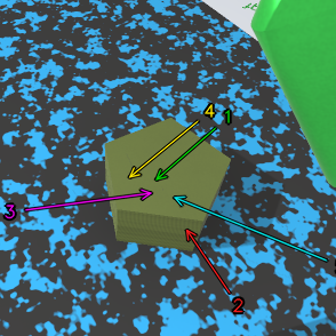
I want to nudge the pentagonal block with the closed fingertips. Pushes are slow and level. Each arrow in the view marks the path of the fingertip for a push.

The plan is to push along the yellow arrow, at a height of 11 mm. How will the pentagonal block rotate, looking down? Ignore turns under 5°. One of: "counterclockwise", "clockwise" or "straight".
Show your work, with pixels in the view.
The push goes from [197, 121] to [130, 176].
In the view, it goes mostly left.
The center of mass is at [162, 185].
The push's line passes above the center of mass.
Pushing left, above the center of mass, turns it counterclockwise.
Answer: counterclockwise
